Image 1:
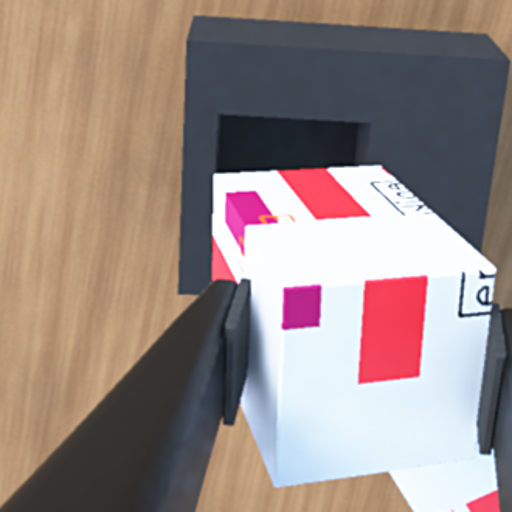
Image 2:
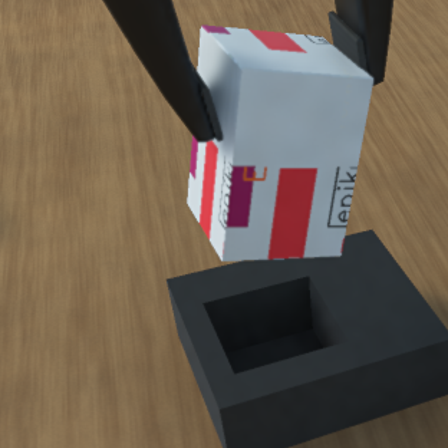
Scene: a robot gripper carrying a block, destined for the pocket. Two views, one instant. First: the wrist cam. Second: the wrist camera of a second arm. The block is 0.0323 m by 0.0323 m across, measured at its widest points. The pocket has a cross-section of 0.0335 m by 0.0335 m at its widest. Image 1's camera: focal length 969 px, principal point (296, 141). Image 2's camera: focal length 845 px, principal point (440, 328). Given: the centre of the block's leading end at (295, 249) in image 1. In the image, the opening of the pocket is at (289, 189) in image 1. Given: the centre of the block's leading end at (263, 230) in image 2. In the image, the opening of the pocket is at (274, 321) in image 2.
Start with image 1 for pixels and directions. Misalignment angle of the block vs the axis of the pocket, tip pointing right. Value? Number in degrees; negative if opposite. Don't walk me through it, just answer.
-14
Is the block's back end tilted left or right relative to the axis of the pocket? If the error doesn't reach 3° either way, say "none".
Right
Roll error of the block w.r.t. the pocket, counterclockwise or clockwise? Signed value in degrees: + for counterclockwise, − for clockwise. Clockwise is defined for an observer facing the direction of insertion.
+1
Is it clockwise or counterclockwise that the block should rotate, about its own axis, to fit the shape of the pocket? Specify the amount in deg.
Clockwise, 1°
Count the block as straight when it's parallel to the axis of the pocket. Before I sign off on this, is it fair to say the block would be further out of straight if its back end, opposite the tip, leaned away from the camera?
No
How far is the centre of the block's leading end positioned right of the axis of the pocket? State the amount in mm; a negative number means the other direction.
0
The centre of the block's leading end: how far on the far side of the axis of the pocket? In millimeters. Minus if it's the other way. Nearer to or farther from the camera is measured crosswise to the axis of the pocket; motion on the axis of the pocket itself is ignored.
-1
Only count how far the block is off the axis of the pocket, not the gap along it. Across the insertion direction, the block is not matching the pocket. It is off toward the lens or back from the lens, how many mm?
Toward the lens, 1 mm.
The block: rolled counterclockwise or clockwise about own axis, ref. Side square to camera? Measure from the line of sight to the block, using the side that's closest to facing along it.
Clockwise
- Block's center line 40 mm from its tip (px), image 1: (365, 350)
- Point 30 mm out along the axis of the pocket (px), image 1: (293, 250)
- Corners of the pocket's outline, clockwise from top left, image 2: (202, 303), (308, 276), (348, 341), (234, 374)
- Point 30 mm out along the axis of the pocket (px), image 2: (264, 237)
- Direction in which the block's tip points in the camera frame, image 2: [-0.22, 0.83, 0.51]
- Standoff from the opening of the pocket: 32 mm
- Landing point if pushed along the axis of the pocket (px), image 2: (273, 319)
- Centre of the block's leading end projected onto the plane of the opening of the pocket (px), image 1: (290, 184)
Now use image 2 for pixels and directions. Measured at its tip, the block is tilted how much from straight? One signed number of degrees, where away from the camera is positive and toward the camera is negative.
-7°
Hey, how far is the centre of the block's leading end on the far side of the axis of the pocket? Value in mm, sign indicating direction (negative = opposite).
+1
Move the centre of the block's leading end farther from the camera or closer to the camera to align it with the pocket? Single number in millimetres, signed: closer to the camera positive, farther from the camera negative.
+1
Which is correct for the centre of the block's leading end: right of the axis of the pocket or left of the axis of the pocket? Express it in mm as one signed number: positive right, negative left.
0
